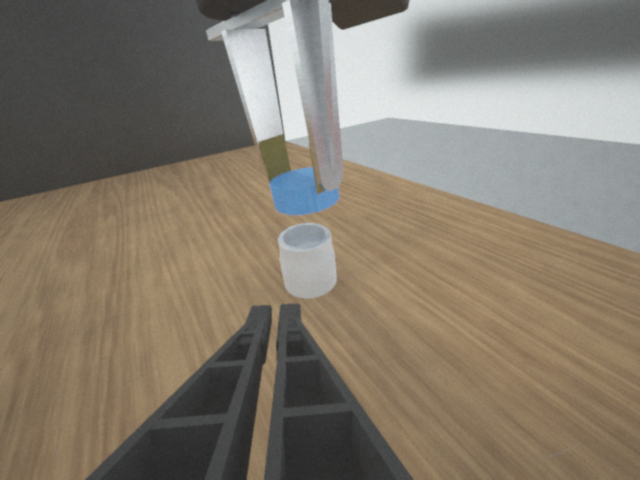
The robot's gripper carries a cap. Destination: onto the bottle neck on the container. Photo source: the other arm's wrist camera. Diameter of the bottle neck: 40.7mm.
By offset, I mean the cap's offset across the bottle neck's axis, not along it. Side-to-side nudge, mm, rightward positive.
-5.5 mm
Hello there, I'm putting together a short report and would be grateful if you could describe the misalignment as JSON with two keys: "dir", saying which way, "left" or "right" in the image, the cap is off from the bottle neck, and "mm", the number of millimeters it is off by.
{"dir": "right", "mm": 5.5}
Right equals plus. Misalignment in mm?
5.5 mm
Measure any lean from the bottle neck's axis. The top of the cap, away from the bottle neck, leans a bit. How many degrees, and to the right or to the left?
3° to the left
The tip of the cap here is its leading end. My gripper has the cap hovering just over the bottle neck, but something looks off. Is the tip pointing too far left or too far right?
Too far right.
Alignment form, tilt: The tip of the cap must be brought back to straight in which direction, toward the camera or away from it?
The tip must be brought back 2° away from the camera.
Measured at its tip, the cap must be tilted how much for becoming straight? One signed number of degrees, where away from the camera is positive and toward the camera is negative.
+2°
